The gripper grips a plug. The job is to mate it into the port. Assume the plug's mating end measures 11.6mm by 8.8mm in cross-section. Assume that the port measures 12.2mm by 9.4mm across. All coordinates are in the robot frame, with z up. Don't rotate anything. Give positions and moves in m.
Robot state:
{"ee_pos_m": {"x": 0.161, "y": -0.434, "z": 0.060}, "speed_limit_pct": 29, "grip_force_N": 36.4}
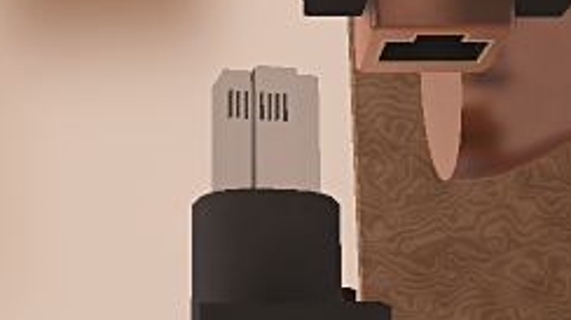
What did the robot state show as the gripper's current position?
{"x": 0.161, "y": -0.434, "z": 0.060}

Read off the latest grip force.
36.4 N
